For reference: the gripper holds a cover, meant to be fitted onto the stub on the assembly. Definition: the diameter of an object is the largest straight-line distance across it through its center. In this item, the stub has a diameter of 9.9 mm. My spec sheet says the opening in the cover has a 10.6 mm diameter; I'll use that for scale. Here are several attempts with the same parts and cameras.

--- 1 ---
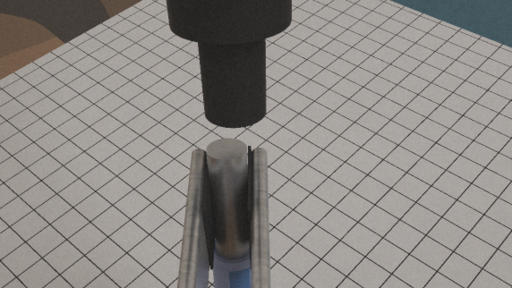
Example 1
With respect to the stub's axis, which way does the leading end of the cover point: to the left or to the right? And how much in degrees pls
0 degrees
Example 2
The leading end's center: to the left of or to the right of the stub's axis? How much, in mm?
right, 3 mm
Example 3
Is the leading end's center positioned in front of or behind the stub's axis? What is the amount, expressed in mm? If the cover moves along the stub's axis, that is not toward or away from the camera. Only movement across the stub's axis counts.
behind, 3 mm
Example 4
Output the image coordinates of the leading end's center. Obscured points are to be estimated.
[235, 113]
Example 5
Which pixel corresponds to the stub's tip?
[226, 148]
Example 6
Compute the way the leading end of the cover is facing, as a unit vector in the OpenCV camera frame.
[0.04, 0.75, 0.66]

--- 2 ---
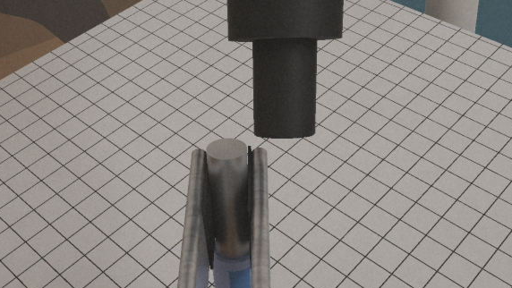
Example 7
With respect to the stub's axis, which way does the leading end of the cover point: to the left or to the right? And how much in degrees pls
left, 1 degree
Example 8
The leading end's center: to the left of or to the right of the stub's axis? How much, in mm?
right, 14 mm
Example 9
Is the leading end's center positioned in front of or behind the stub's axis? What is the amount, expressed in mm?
behind, 1 mm
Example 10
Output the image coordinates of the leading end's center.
[284, 134]
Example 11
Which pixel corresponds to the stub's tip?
[226, 148]
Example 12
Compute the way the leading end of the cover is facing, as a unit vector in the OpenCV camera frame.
[0.02, 0.95, 0.32]

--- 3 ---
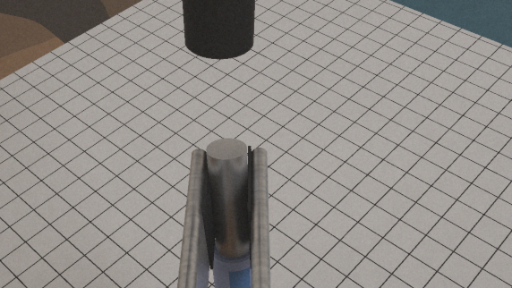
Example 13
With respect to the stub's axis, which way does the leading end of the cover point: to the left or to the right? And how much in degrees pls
left, 3 degrees
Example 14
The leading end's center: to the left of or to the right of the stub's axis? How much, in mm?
0 mm
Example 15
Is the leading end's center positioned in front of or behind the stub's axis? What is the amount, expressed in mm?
behind, 2 mm
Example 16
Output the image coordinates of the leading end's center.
[219, 43]
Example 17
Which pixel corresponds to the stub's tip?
[226, 148]
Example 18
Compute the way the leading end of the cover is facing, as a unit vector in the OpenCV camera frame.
[-0.02, 0.68, 0.73]

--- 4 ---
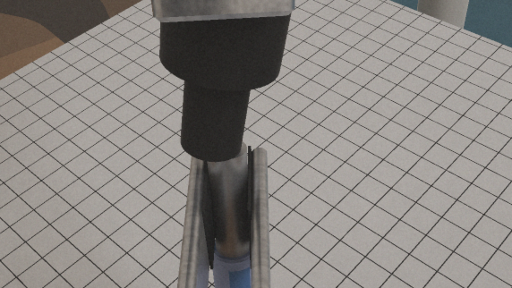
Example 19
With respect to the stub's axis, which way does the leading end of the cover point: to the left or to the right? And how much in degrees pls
left, 10 degrees
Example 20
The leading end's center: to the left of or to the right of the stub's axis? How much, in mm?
left, 4 mm
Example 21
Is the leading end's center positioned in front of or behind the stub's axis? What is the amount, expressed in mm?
0 mm
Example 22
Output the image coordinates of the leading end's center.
[210, 144]
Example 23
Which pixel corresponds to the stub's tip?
[226, 148]
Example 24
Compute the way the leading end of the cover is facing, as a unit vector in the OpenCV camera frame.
[-0.14, 0.71, 0.69]

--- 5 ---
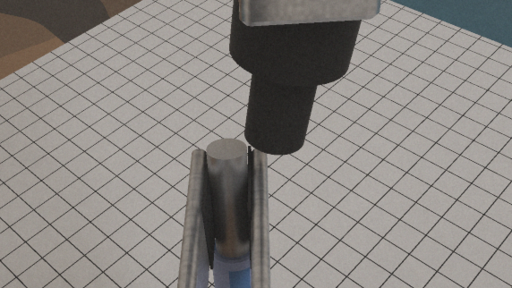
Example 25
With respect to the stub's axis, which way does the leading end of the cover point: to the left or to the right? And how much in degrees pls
left, 8 degrees
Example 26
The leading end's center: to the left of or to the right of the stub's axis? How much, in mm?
right, 12 mm
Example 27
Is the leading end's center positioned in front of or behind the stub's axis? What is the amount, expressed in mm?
behind, 1 mm
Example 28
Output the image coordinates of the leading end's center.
[274, 137]
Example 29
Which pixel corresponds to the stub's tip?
[226, 148]
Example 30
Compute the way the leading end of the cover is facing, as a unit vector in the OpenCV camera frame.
[-0.11, 0.69, 0.72]

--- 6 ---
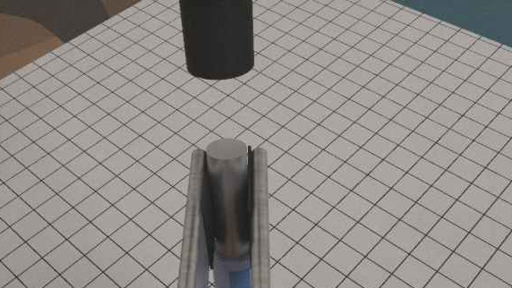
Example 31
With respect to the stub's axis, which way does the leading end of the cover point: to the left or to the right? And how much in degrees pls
0 degrees
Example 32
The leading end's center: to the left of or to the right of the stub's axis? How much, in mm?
0 mm
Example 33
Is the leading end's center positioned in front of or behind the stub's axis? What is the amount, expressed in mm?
0 mm
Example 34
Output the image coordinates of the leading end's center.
[220, 66]
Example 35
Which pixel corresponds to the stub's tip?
[226, 148]
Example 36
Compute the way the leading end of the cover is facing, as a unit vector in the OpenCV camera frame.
[0.04, 0.76, 0.65]

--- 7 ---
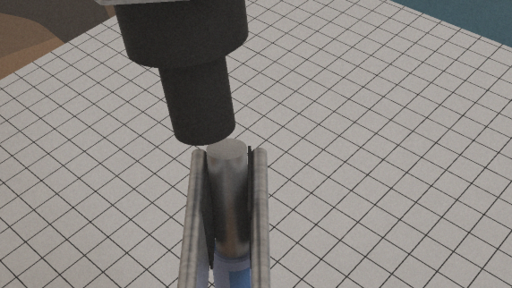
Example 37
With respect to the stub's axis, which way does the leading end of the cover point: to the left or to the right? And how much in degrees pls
right, 5 degrees
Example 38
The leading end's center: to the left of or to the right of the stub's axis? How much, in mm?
left, 5 mm
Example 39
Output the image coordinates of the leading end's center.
[205, 129]
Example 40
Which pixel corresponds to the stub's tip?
[226, 148]
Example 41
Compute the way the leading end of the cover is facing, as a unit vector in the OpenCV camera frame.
[0.12, 0.73, 0.68]

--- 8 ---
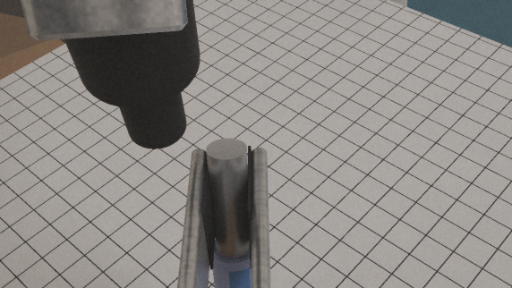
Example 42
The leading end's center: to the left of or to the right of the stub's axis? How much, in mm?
left, 16 mm
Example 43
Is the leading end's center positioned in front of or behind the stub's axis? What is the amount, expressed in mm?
behind, 8 mm
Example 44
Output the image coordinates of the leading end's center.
[157, 125]
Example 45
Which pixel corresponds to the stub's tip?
[226, 148]
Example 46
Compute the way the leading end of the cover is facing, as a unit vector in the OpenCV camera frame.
[0.02, 0.45, 0.89]
